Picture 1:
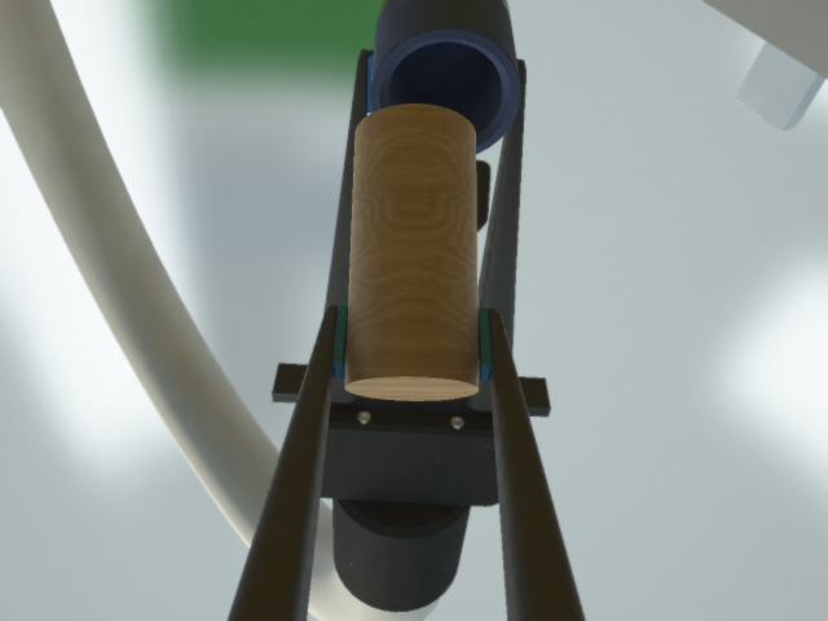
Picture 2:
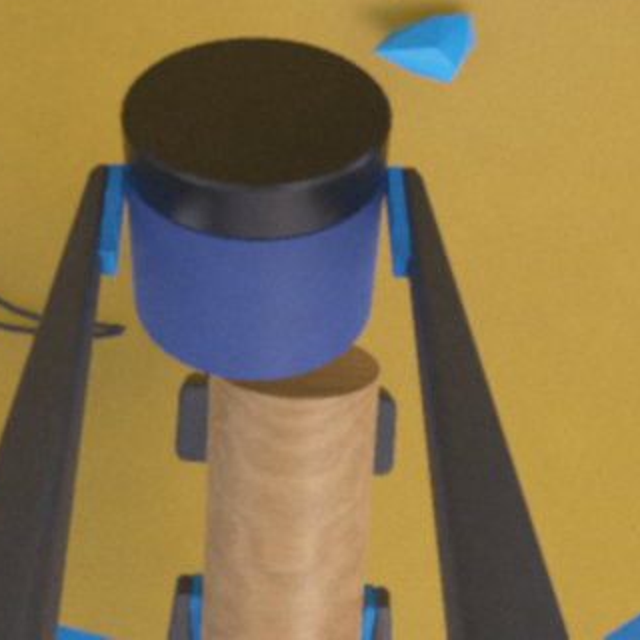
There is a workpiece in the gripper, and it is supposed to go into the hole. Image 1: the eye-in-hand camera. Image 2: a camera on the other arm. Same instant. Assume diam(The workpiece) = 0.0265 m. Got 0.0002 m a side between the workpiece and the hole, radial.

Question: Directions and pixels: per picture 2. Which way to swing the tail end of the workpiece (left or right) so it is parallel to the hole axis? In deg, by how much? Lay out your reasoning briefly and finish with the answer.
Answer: Tip at x=294, y=362
30 mm back along its center line: x=285, y=534
If it were straight, that would be at x=288, y=481
The difference has a component of 2.0 px left
At about 5.95 px/mm, that's 2.0 / 5.95 = 0.3 mm
Its tail end leans asin(0.3 / 30) = 1° that way, so its tip points right
Answer: 1 degree right
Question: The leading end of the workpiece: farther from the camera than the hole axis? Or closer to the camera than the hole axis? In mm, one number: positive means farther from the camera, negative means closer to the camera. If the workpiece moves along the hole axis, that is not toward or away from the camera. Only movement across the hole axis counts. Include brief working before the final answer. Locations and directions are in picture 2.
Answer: Tip at x=294, y=362, hole at x=253, y=292
Gap along the axis ≈ 14.8 mm
Pushed straight in, it lands at x=298, y=294
Its miss has a component of 0.4 px closer to the camera
Scale that way ≈ 4.7 px/mm
Offset = 0.4 / 4.7 = 0.1 mm
Answer: -0.1
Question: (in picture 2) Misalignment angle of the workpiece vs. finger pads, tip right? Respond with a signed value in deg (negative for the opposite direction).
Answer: 0
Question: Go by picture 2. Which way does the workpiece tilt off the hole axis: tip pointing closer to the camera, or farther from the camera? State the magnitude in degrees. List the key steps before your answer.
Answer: Tip at x=294, y=362
30 mm back along its center line: x=285, y=534
If it were straight, that would be at x=288, y=481
The difference has a component of 62.7 px closer to the camera
At about 5.06 px/mm, that's 62.7 / 5.06 = 12.4 mm
Its tail end leans asin(12.4 / 30) = 24° that way, so its tip points farther from the camera
Answer: 24 degrees farther
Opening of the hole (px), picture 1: x=445, y=100
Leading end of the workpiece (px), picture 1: x=415, y=137
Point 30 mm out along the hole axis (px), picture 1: x=447, y=182
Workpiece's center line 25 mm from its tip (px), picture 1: x=413, y=244
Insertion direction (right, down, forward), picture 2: [0.00, -0.79, -0.62]
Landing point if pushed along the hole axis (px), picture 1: x=416, y=100
